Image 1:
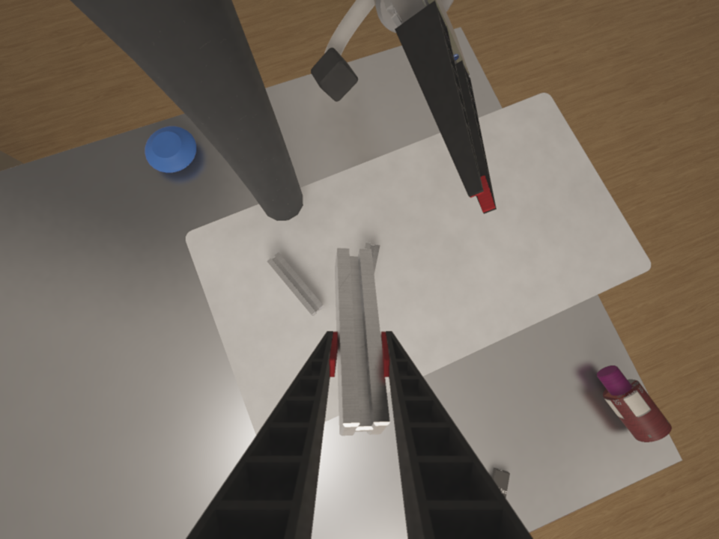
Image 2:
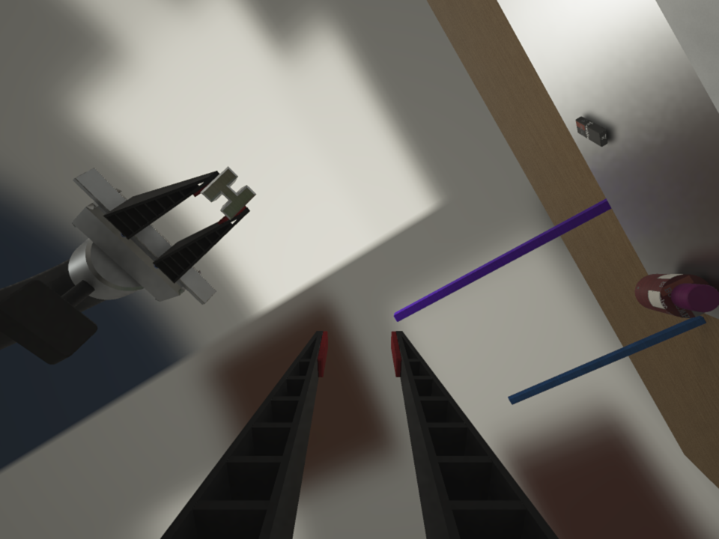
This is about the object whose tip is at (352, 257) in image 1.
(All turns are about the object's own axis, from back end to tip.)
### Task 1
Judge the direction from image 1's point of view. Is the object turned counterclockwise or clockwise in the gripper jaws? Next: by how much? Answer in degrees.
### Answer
7 degrees clockwise
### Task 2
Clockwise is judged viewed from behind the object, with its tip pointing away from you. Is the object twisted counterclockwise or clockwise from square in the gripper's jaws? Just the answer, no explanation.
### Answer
Clockwise
